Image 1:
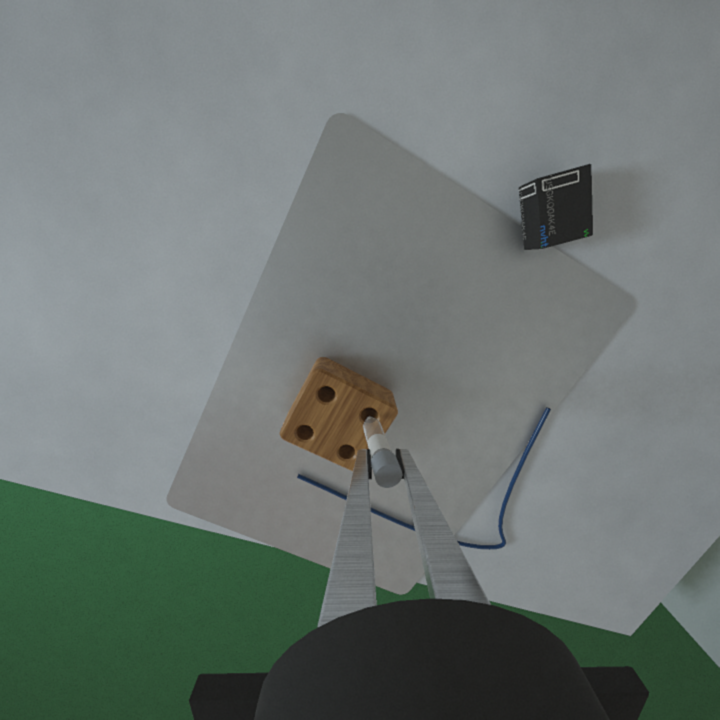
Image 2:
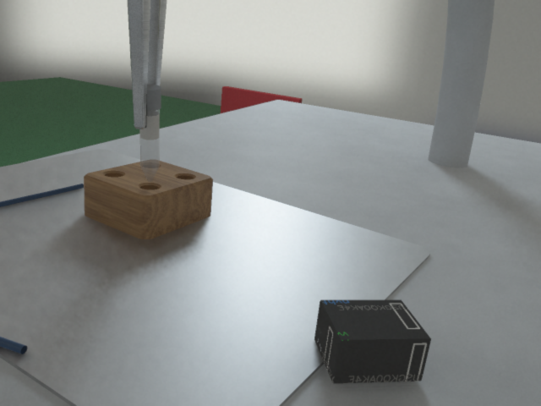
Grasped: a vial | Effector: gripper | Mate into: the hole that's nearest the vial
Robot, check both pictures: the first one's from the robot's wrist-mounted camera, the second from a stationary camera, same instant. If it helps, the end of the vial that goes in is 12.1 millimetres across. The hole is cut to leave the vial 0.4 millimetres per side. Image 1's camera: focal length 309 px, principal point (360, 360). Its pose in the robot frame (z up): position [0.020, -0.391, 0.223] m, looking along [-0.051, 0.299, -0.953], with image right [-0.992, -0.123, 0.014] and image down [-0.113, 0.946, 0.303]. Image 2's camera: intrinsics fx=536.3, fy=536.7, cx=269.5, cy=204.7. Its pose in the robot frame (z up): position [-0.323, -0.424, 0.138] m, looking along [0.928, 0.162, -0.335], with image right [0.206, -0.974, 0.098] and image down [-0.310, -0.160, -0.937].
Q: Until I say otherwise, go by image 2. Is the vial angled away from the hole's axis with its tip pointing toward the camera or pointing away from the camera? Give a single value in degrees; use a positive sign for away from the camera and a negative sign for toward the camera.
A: +6

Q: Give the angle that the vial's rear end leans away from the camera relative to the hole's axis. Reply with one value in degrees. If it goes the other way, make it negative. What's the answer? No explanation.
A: -6

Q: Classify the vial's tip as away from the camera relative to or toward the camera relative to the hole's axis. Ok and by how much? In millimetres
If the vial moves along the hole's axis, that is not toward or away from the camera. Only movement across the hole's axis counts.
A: Away, 0.2 mm

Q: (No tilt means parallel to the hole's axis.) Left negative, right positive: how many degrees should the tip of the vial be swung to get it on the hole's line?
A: -2°

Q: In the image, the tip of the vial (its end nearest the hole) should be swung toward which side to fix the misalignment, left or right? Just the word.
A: left
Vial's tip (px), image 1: (369, 418)
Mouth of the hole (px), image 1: (369, 416)
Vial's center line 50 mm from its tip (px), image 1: (383, 460)
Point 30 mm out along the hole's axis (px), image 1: (371, 438)
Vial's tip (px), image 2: (150, 181)
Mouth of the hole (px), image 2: (149, 186)
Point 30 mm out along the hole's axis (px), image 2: (150, 142)
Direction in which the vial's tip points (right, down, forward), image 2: [-0.09, 0.89, 0.44]
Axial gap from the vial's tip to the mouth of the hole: 3.5 mm
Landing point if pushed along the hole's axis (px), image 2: (149, 186)
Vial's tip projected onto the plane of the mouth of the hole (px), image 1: (369, 416)
